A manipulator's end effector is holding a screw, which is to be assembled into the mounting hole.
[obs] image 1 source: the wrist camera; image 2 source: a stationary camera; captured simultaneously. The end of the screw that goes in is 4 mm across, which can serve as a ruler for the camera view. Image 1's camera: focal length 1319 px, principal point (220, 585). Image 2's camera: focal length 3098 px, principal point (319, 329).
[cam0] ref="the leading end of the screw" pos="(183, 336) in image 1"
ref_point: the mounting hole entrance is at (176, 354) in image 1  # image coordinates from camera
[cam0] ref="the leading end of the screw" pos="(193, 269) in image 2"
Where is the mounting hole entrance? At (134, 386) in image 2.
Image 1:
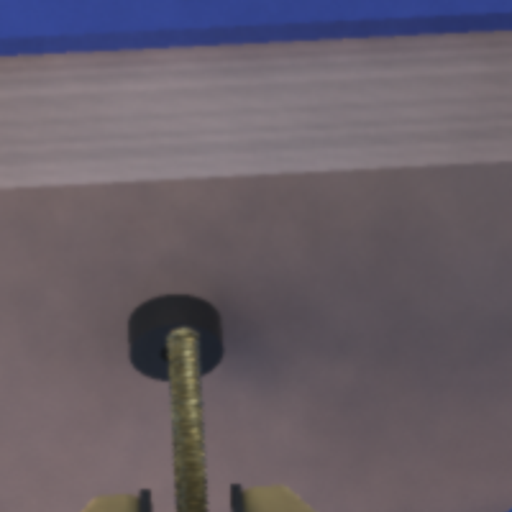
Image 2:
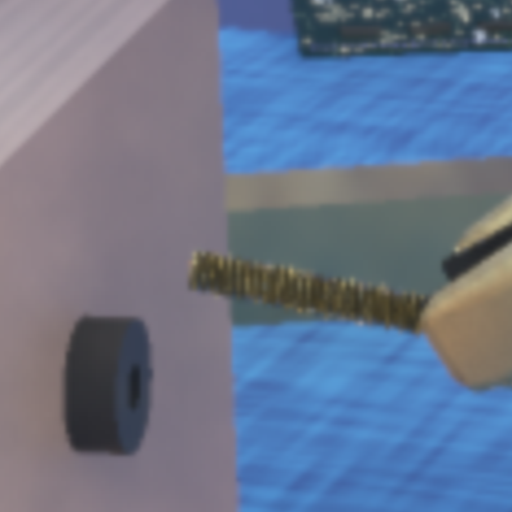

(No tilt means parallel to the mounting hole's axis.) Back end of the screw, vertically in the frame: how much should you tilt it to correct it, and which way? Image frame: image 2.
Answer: 9°, up
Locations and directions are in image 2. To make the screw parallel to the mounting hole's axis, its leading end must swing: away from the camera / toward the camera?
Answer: away
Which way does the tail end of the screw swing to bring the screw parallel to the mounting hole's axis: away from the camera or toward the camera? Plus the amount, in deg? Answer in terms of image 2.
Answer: toward, 3°
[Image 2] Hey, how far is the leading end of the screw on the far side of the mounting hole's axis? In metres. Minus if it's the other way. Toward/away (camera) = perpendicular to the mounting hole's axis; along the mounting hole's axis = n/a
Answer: -0.0030
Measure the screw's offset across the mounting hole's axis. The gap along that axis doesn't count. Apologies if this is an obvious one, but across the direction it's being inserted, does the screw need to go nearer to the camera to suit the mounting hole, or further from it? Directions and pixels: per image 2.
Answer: further
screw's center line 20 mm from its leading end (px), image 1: (190, 488)
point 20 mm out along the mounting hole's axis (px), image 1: (183, 483)
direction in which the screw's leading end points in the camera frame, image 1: [-0.05, -0.95, 0.30]
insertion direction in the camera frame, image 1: [-0.06, -0.89, 0.45]
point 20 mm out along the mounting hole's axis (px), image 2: (353, 397)
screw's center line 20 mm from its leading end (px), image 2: (413, 313)
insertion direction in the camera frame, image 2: [-0.98, -0.04, 0.20]
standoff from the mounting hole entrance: 0.0057 m
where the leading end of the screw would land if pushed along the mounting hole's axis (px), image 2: (131, 266)
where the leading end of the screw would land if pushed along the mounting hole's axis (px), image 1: (181, 299)
